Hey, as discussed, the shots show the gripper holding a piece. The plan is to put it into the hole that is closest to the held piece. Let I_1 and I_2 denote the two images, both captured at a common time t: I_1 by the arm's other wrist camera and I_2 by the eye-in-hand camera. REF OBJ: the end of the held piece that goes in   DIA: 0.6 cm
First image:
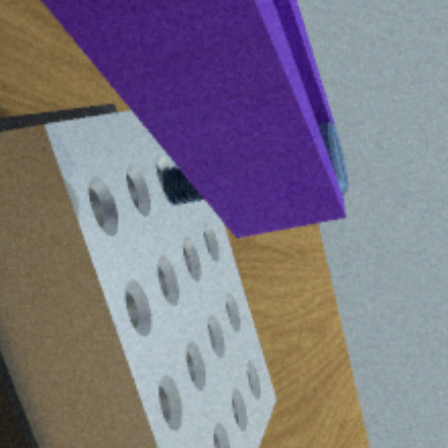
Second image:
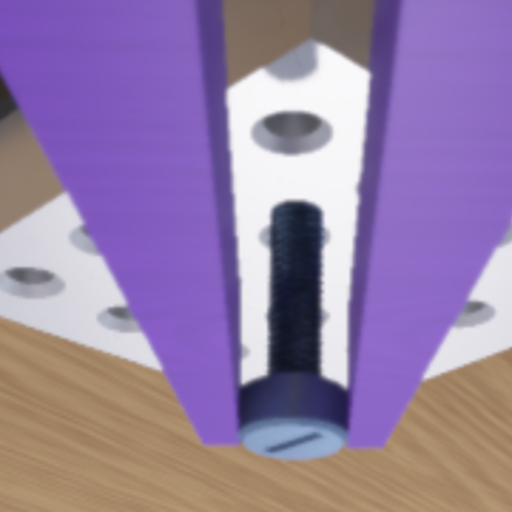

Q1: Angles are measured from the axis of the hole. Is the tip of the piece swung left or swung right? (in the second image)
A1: It's swung right.

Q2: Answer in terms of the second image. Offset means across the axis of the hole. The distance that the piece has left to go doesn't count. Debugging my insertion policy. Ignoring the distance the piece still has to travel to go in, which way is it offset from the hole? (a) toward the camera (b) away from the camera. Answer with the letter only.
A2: a
